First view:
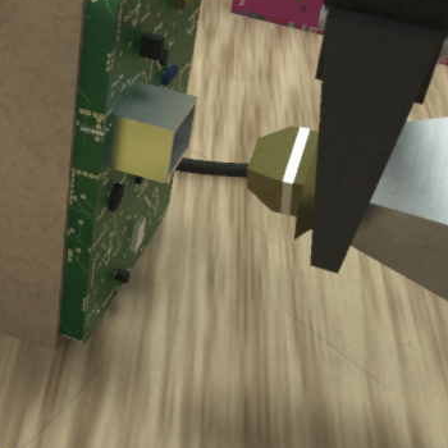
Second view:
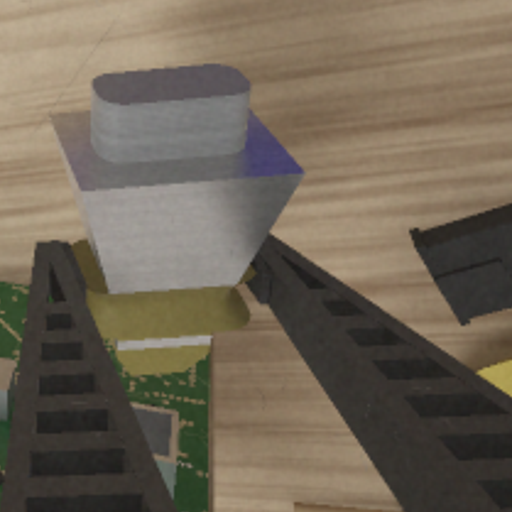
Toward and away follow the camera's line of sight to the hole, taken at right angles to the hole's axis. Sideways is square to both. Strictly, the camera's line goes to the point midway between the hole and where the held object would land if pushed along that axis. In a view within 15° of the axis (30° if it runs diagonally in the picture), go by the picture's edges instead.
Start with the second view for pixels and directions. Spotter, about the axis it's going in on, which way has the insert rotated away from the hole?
Counterclockwise
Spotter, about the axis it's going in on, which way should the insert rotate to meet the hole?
Clockwise
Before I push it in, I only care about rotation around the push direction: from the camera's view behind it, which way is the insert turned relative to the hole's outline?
Counterclockwise
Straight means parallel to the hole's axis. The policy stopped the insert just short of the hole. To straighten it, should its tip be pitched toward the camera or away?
Its tip should be pitched toward the camera.
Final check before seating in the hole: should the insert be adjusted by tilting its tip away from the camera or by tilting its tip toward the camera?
It should be adjusted by tilting its tip 4° toward the camera.
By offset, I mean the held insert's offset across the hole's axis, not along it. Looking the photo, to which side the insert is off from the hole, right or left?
Right
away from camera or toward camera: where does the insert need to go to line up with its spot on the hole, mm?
away from camera, 1.1 mm
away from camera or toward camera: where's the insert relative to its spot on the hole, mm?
toward camera, 1.1 mm
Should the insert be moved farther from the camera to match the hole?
Yes
